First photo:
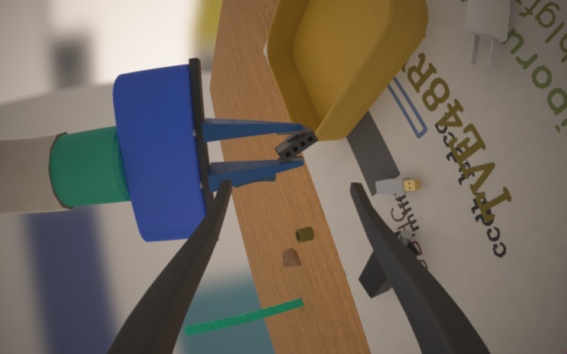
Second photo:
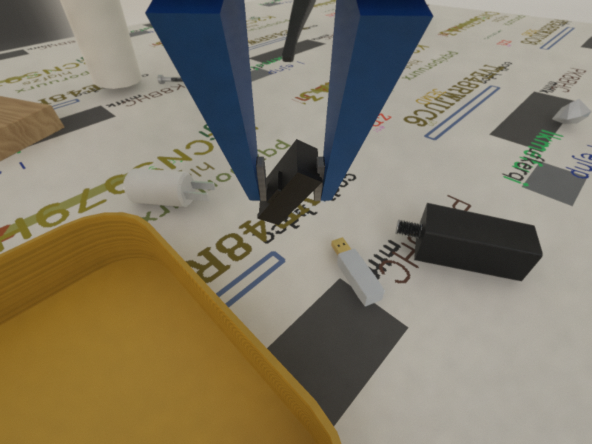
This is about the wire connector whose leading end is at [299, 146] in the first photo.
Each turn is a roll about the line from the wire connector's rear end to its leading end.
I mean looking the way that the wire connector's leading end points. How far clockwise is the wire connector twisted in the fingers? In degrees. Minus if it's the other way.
30
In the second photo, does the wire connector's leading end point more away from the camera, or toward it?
Away
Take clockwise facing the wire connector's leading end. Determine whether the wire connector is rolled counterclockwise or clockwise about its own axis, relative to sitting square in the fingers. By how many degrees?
30° counterclockwise
